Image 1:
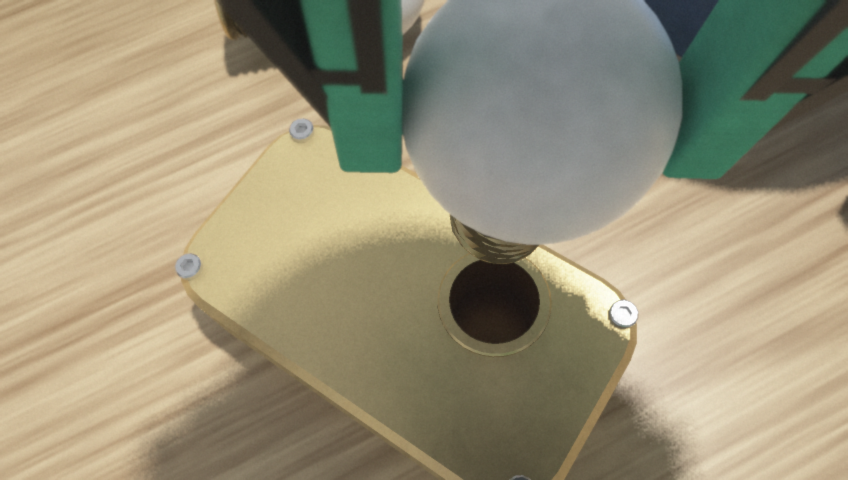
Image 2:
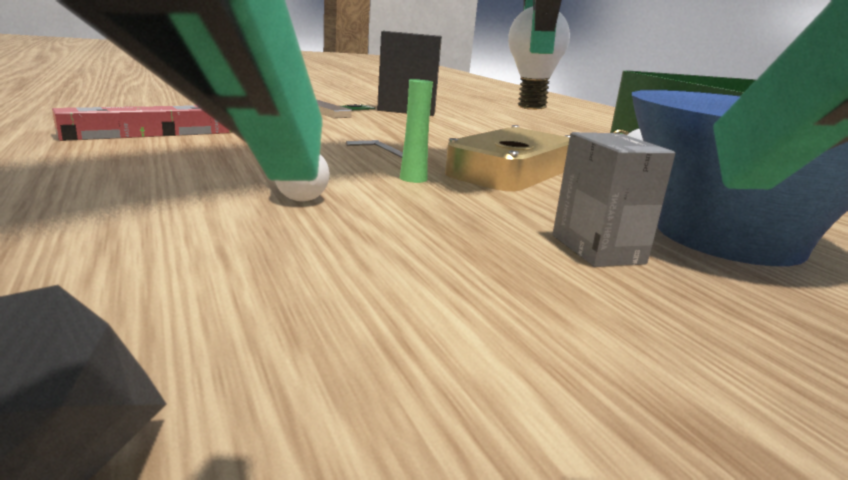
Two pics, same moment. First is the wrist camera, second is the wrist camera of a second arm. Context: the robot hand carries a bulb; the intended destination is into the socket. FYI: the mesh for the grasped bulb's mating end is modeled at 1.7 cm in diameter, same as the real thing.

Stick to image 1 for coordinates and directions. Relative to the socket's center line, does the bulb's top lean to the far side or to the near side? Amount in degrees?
near side, 3.2°
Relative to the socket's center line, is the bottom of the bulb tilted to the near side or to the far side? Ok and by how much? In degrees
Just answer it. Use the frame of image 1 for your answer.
far side, 3.2°
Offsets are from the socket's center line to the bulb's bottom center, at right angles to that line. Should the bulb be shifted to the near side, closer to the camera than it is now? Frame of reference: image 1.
Yes
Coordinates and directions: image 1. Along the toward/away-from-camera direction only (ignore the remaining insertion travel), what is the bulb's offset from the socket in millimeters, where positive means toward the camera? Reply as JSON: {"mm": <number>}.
{"mm": -7.1}
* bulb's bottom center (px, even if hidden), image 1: (498, 219)
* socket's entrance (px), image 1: (494, 299)
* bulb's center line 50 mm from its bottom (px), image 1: (558, 41)
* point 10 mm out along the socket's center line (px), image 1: (496, 282)
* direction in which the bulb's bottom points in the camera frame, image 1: [0.00, 0.33, 0.95]
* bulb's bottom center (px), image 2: (532, 106)
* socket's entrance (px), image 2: (514, 144)
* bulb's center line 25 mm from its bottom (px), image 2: (536, 60)
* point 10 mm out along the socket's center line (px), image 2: (516, 126)
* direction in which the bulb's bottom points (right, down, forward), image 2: [-0.01, 0.90, 0.43]
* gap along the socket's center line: 22.0 mm
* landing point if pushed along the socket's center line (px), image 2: (526, 145)
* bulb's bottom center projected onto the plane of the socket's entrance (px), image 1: (493, 265)
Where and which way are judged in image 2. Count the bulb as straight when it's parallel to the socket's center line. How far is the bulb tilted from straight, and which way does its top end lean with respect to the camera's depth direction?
4.6 degrees, top end toward the camera
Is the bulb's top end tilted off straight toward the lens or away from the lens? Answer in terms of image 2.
Toward the lens, 4.6 degrees.
